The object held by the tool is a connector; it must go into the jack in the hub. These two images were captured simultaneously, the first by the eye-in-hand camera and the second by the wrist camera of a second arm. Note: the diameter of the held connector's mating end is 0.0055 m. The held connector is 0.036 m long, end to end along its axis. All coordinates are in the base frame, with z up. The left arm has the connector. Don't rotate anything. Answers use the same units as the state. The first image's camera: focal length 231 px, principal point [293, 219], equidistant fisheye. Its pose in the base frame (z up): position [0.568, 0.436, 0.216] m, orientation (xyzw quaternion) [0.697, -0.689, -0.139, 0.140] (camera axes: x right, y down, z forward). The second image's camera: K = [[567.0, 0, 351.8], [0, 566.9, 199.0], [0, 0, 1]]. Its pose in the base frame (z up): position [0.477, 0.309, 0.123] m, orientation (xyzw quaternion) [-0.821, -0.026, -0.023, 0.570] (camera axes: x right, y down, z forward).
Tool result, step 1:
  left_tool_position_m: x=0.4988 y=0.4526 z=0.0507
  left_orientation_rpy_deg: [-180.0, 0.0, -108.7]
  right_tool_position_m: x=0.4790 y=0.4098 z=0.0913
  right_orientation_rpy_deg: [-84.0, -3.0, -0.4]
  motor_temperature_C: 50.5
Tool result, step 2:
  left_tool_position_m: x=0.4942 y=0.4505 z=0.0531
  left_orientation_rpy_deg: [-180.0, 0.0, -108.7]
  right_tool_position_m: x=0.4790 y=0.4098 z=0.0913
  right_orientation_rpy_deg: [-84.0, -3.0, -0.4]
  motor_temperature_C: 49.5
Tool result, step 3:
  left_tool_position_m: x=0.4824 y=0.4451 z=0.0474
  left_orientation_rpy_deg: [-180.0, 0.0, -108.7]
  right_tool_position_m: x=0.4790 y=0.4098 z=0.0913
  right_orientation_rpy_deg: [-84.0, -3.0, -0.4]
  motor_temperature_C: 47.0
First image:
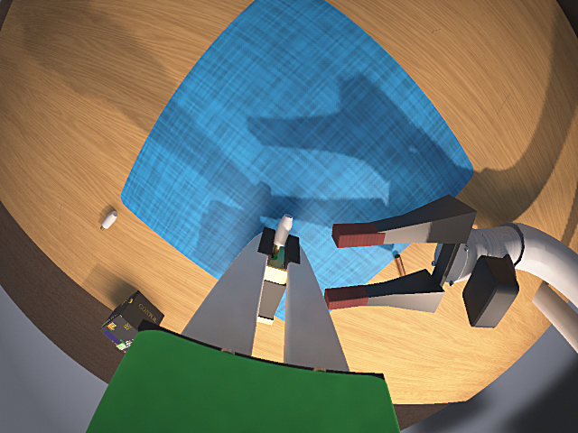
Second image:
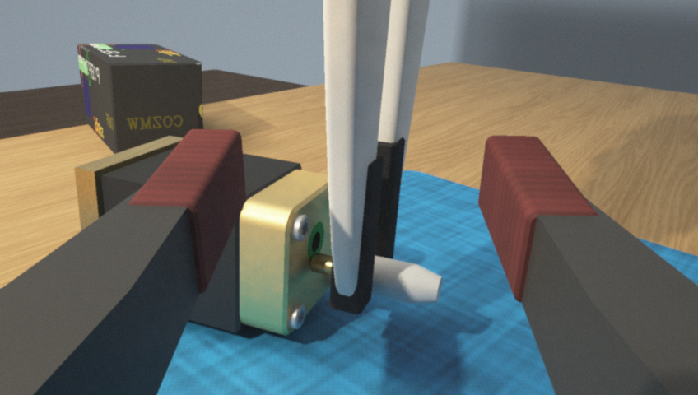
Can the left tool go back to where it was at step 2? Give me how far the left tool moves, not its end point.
x=0.0118 y=0.0054 z=0.0057
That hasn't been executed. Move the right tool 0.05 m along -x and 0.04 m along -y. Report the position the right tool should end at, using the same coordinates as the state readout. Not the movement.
x=0.4290 y=0.3698 z=0.0913
